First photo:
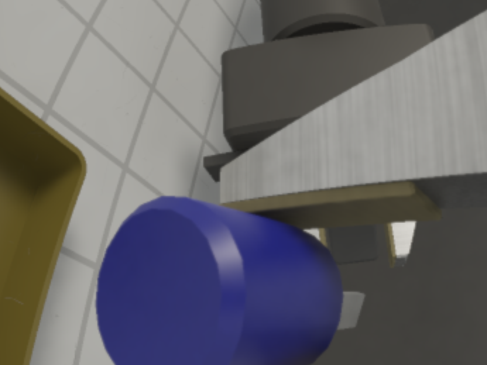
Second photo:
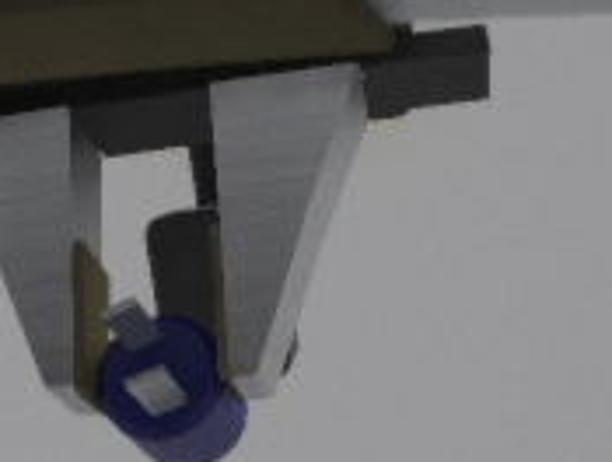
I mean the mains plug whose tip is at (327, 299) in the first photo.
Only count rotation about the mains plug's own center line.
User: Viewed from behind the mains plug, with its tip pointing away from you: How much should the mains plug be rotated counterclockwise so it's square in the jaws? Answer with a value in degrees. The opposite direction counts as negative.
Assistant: 18
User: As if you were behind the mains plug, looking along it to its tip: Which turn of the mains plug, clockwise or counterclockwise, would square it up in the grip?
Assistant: Counterclockwise
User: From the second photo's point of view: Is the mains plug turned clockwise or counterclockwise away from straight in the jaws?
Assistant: Counterclockwise
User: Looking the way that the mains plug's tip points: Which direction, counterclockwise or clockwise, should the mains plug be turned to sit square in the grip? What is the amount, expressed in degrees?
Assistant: 18° counterclockwise
